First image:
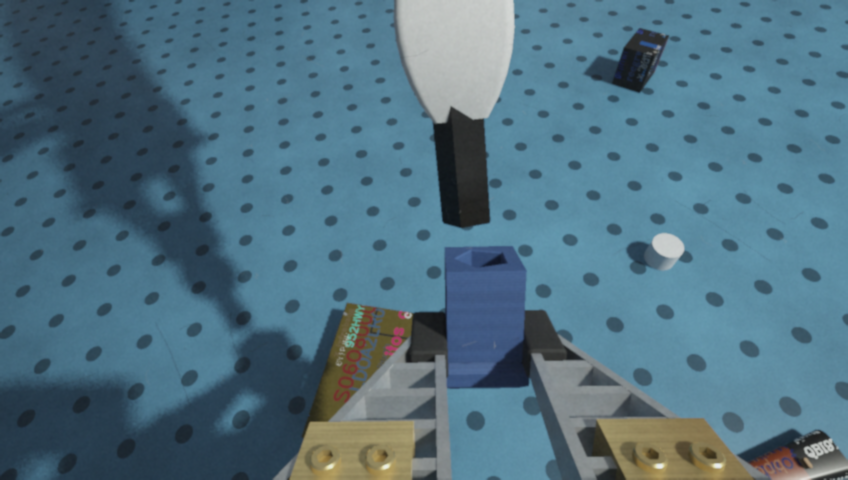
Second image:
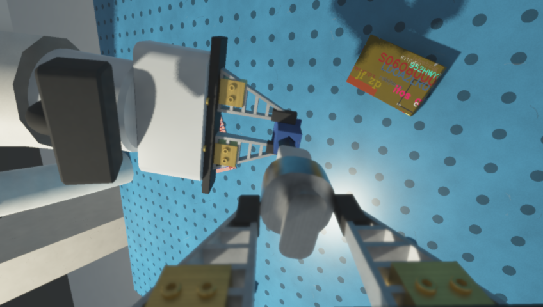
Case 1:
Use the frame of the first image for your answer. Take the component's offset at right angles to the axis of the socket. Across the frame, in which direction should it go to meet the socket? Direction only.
right

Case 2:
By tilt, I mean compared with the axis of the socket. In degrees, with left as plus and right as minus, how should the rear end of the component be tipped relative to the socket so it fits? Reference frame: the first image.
-5°

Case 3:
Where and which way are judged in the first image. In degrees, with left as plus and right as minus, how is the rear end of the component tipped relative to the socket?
+5°

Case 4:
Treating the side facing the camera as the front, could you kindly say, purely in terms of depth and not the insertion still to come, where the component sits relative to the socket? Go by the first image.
In front of it

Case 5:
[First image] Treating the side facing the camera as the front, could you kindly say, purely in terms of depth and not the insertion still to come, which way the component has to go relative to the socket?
Toward the back
